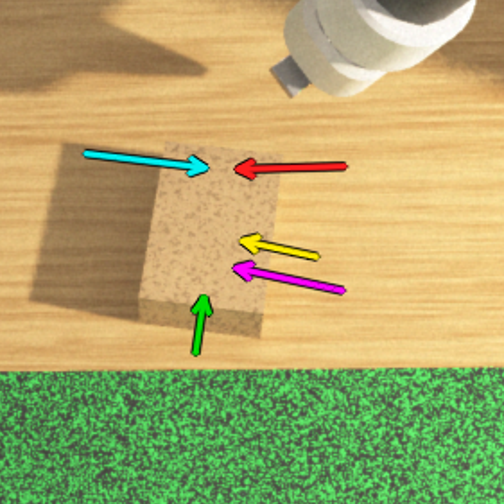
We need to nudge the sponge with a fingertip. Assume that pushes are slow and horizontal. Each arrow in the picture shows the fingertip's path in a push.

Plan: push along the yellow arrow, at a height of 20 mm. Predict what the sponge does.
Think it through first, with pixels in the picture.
The push goes from [316, 256] to [242, 240].
In the picture, it goes mostly left.
The center of mass is at [212, 237]. Projected to the push's height, it's at [212, 232].
The push's line passes through the center of mass.
Pushing left, through the center of mass, slides it with almost no turn.
Answer: It slides along with almost no turn.
